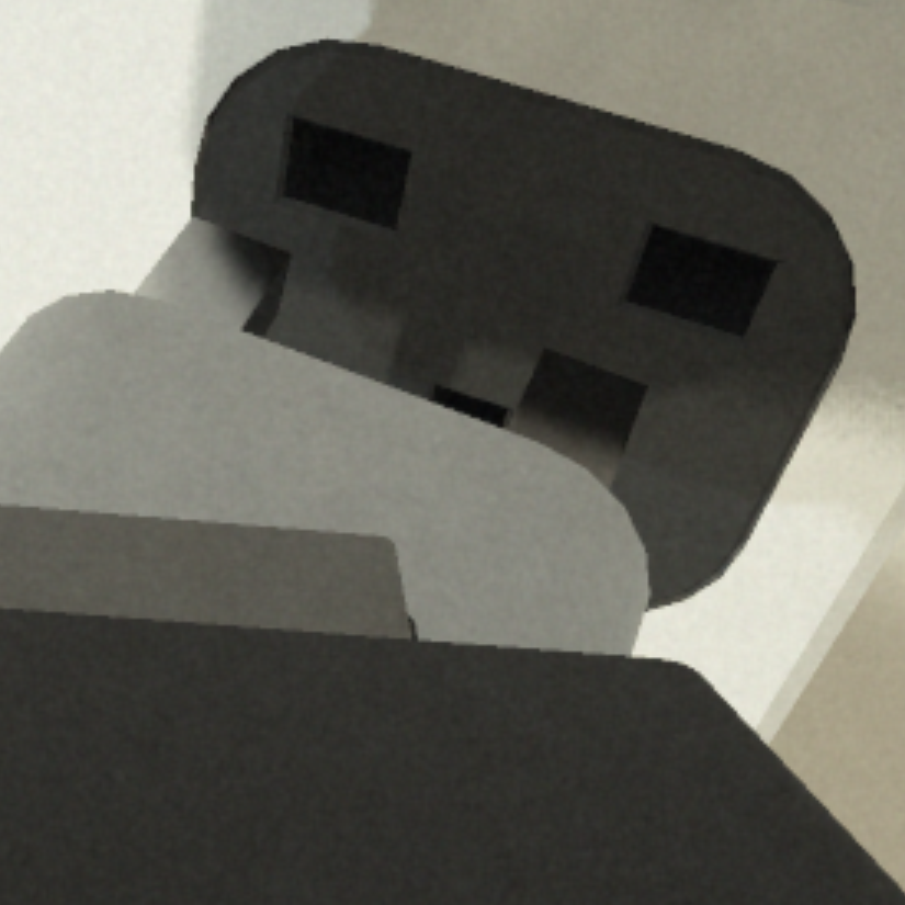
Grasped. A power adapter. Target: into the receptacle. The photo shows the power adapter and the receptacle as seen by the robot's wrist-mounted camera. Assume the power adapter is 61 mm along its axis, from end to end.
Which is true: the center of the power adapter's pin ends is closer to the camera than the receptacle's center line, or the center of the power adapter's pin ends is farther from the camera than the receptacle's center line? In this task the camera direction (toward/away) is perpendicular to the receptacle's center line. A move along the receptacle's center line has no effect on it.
farther

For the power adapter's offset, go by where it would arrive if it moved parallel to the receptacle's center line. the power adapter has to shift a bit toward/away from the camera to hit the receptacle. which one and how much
toward, 3.3 mm

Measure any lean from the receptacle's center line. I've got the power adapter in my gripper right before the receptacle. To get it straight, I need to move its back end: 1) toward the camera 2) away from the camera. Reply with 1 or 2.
2

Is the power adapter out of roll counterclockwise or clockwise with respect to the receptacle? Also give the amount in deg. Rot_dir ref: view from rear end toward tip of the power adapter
clockwise, 3°

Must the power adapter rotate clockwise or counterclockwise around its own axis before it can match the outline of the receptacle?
counterclockwise
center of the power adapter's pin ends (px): [370, 458]
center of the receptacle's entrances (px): [480, 363]
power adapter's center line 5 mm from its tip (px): [346, 503]
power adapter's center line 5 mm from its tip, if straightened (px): [345, 510]
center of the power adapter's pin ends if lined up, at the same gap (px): [444, 446]
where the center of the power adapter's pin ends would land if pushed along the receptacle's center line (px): [408, 377]
